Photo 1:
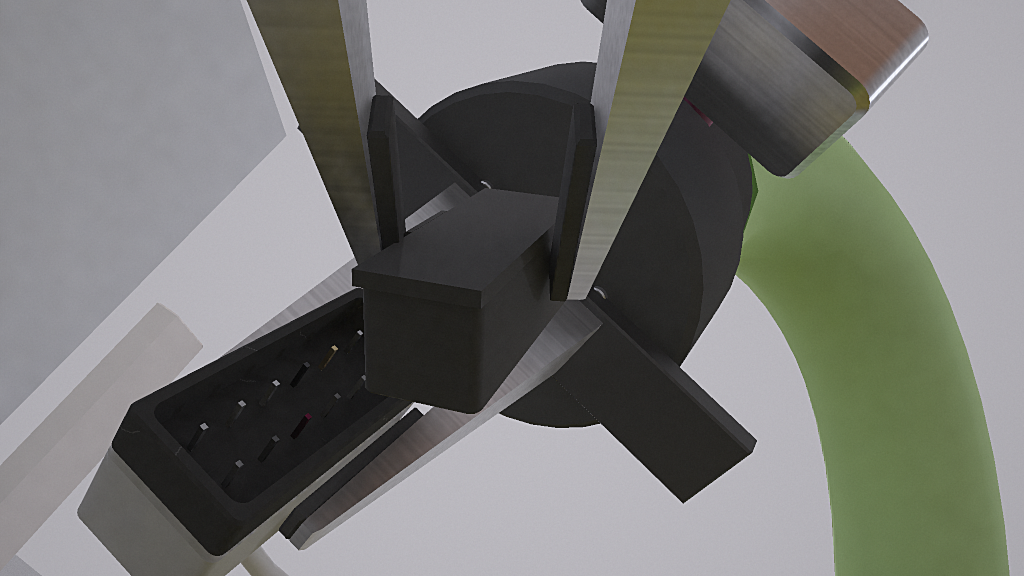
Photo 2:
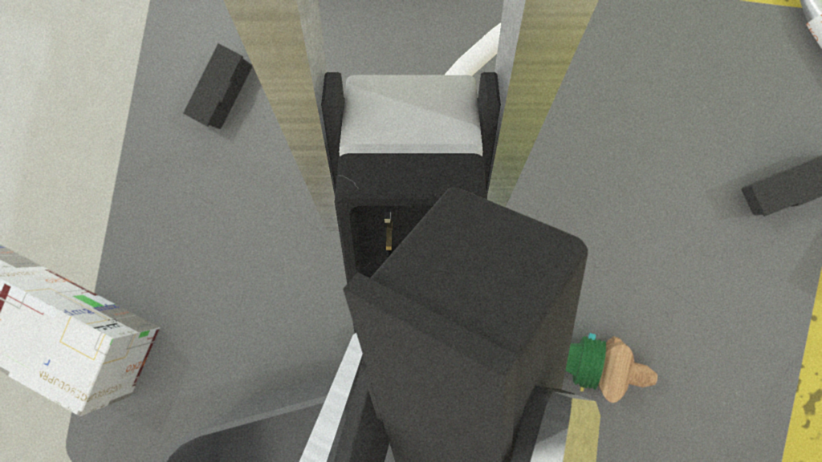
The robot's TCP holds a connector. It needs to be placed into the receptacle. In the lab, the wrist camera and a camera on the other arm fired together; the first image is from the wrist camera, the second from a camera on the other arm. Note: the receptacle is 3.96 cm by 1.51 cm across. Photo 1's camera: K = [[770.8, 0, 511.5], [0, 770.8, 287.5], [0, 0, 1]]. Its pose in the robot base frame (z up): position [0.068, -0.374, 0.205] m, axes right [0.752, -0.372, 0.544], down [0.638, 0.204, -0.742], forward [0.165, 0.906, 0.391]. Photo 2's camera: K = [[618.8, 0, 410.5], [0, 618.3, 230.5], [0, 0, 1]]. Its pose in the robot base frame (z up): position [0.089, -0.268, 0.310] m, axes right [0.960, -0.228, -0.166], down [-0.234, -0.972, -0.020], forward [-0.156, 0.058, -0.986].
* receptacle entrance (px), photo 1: (312, 382)
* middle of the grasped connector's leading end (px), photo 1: (480, 337)
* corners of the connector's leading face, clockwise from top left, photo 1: (361, 392), (482, 282), (569, 297), (477, 417)
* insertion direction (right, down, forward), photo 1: [-0.55, 0.65, 0.52]
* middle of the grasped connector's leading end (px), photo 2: (509, 325)
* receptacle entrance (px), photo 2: (410, 292)
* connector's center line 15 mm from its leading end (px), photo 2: (437, 433)
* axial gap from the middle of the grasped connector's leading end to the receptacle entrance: 13.4 mm
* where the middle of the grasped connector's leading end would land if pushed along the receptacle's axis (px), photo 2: (499, 231)
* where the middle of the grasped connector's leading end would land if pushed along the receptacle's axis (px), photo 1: (431, 395)

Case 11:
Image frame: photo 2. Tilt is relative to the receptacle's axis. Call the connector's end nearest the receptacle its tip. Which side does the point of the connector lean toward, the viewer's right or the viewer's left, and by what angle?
The viewer's right, 35°

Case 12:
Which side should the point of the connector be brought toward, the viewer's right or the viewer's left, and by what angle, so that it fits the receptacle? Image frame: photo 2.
The viewer's left, 35°

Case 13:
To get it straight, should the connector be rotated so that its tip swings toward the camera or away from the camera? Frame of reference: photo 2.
Toward the camera

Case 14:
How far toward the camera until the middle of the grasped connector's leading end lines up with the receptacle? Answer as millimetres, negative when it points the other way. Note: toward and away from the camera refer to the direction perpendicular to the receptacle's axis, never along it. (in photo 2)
-13.7

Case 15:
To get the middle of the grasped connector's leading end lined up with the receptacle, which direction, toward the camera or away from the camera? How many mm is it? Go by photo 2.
away, 13.7 mm

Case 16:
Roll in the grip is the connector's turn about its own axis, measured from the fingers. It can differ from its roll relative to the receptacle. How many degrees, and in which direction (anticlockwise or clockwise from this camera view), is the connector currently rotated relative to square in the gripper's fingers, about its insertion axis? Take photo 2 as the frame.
21°, clockwise

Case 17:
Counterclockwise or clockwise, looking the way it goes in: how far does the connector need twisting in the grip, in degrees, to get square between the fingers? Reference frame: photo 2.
counterclockwise, 21 degrees

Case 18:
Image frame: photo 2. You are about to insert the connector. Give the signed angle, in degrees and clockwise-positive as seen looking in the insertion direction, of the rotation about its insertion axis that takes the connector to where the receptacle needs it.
+7°

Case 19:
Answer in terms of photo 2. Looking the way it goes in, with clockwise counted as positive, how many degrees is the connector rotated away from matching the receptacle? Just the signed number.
-7
